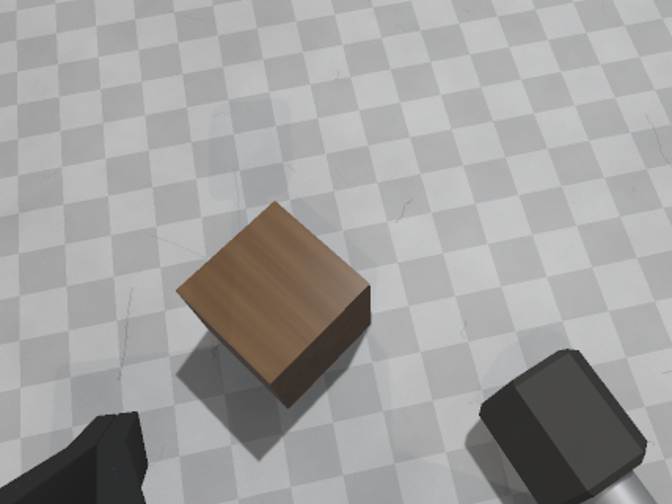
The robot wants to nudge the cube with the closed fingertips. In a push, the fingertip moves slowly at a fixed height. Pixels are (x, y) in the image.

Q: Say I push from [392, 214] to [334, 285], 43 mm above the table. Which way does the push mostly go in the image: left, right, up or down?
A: down

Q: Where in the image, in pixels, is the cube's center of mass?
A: [281, 308]

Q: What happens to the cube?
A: It slides, and turns clockwise by about 30° (seen from above).
